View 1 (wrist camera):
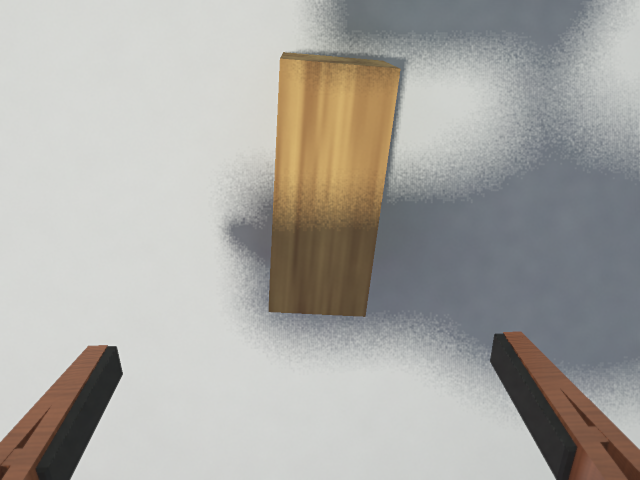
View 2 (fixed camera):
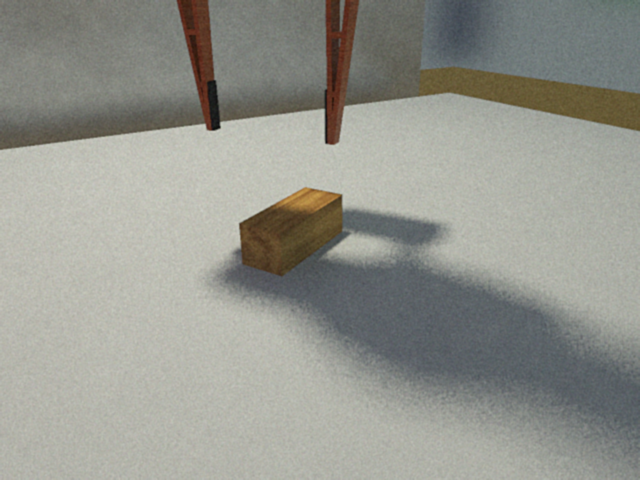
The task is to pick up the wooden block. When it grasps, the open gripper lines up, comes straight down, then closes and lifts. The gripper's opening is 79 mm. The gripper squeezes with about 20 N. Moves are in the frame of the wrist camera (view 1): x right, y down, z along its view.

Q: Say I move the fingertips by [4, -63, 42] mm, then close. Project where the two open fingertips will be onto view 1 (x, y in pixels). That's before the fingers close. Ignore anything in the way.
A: [191, 113] and [453, 109]

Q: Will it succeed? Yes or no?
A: Yes

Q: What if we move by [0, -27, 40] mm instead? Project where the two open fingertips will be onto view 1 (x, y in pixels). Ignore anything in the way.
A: [176, 233] and [443, 226]

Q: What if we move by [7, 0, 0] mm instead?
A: [154, 359] and [524, 346]

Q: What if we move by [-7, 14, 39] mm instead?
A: [150, 375] and [420, 365]

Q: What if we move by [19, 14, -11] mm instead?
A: [199, 446] and [612, 430]

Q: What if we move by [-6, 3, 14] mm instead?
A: [121, 356] and [448, 345]

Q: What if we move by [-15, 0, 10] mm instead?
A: [71, 349] and [412, 338]
